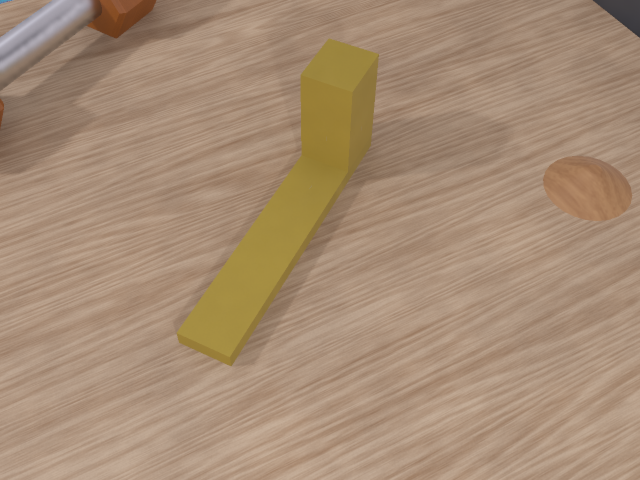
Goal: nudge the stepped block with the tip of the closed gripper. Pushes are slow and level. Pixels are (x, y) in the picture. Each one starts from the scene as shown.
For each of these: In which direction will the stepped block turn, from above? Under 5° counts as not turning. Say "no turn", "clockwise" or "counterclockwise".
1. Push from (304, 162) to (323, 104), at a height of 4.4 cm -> no turn
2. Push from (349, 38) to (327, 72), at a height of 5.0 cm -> no turn
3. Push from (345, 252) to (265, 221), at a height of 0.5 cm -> clockwise
